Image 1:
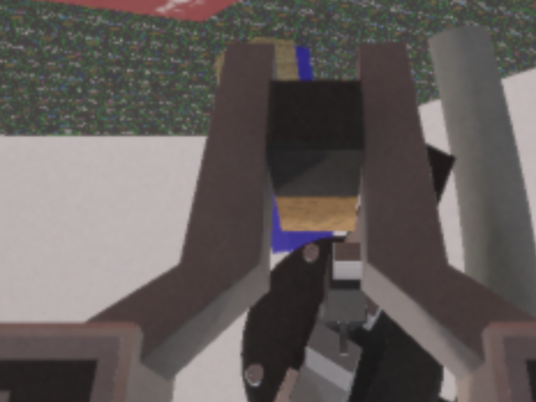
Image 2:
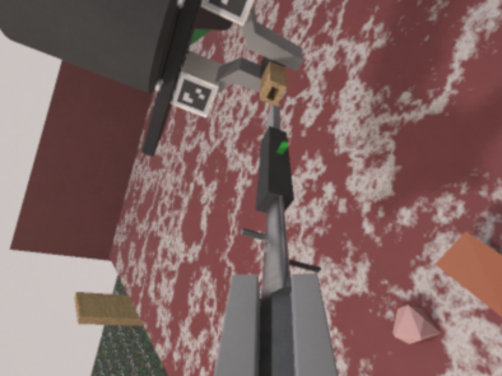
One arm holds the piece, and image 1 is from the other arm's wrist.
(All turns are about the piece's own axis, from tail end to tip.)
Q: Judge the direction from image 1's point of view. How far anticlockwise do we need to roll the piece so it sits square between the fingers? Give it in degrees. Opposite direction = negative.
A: -27
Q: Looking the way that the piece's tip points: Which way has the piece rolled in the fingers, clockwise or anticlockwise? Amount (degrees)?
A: Clockwise, 27 deg
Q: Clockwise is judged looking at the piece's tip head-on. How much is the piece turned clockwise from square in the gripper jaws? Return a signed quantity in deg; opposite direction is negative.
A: -27
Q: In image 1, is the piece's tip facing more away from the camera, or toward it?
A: Toward
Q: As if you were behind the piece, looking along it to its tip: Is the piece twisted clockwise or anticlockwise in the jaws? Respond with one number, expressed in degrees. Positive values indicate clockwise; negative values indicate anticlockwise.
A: +27
